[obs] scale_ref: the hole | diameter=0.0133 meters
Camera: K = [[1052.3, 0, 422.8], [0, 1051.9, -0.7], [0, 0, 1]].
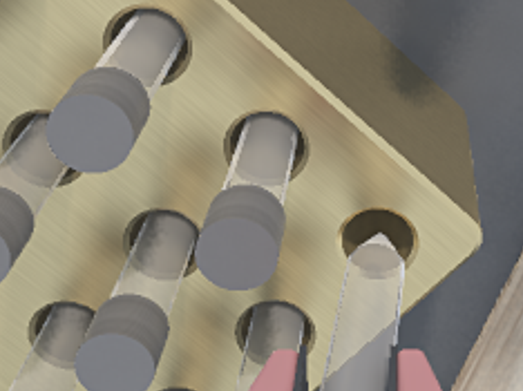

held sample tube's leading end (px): (380, 239)
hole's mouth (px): (377, 243)
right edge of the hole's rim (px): (413, 245)
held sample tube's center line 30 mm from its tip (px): (362, 347)
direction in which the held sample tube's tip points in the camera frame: [0.05, -0.33, 0.94]
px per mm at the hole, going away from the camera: 4.8
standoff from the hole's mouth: 2.3 mm
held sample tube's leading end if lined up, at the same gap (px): (377, 250)
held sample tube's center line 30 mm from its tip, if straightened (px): (375, 344)
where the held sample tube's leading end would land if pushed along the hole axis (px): (380, 232)

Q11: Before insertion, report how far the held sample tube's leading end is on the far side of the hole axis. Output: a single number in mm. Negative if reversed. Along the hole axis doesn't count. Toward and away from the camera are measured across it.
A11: -2.3

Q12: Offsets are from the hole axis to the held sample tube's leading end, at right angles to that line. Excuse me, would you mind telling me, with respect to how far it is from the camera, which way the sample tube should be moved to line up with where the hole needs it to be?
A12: Farther from the camera

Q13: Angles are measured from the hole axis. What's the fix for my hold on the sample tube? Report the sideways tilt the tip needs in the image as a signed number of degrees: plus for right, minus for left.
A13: -4°

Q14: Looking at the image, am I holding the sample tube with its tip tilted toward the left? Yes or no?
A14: No

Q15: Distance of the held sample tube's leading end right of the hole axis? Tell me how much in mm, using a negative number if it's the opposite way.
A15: 0.5
